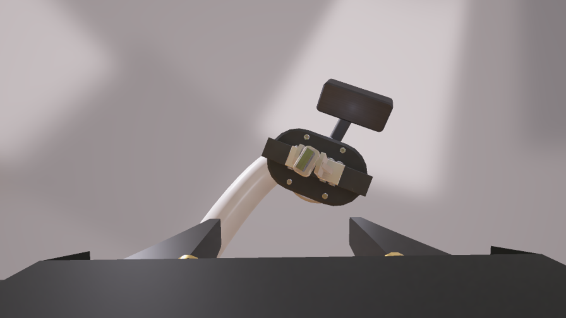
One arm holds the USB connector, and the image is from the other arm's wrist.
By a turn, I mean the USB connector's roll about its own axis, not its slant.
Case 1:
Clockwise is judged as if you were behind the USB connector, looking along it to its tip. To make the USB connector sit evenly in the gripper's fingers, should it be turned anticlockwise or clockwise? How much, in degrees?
11° clockwise
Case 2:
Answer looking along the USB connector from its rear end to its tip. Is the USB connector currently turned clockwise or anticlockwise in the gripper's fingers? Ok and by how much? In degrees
11° anticlockwise
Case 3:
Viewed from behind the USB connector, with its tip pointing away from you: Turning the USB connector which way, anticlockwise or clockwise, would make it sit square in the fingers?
clockwise
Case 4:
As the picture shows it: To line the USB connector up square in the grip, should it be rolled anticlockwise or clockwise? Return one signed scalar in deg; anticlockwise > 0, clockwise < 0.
11
